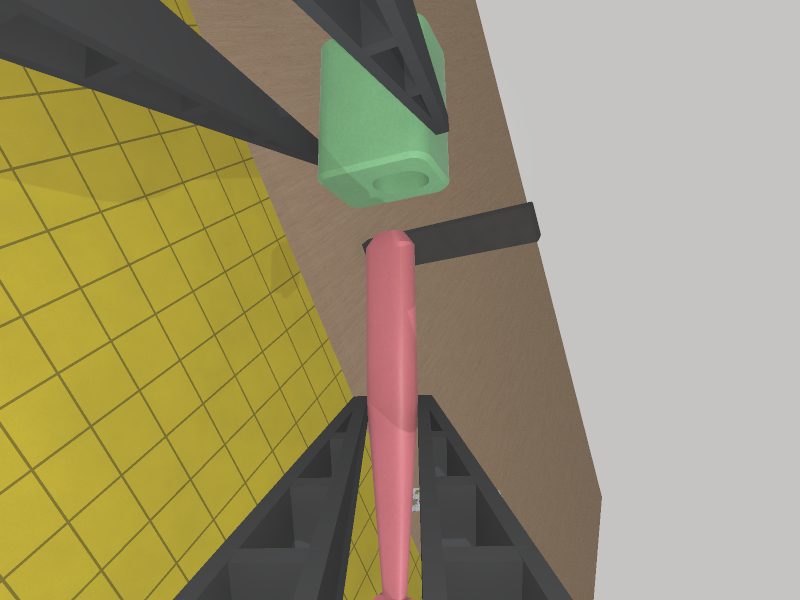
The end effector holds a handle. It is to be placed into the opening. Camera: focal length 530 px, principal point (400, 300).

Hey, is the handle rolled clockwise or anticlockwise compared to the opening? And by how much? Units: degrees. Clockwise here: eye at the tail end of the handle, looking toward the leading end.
Anticlockwise, 9°

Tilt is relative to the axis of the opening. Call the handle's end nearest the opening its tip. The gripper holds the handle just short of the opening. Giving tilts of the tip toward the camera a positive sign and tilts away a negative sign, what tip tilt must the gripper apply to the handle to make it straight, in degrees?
-5°

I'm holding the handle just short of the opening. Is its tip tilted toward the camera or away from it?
Toward the camera.

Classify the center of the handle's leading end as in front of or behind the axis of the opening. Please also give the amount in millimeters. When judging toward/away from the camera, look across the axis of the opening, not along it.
In front, 6.5 mm

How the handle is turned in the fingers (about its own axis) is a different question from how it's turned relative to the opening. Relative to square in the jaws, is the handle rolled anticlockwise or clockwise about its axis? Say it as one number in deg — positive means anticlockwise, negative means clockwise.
31

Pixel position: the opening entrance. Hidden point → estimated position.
(400, 182)

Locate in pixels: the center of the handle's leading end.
(389, 233)

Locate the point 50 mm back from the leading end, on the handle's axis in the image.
(392, 406)

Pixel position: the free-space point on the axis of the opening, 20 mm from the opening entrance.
(401, 241)

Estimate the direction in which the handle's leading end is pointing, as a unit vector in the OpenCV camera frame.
[-0.02, -0.98, 0.18]

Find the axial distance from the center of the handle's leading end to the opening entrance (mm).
20.0 mm

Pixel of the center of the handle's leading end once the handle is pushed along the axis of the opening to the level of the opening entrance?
(389, 172)

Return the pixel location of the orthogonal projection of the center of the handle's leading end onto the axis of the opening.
(401, 241)
